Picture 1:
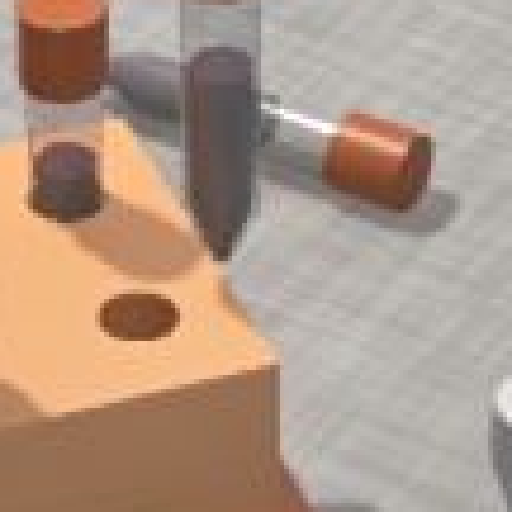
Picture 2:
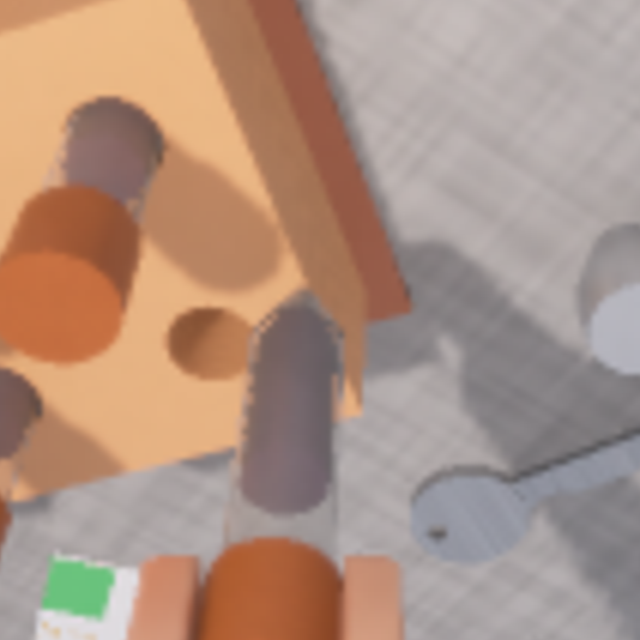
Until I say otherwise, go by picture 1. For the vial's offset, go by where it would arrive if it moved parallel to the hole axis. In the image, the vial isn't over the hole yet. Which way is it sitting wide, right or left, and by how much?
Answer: Right, 13.1 mm
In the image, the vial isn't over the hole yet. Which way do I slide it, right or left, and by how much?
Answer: Left, 13.1 mm
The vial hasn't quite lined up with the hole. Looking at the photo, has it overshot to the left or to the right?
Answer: It has overshot to the right.
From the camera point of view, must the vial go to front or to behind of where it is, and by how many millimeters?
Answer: To front, 10.9 mm
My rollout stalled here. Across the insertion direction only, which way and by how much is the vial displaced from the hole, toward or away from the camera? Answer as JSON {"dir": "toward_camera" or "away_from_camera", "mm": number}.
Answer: {"dir": "away_from_camera", "mm": 10.9}
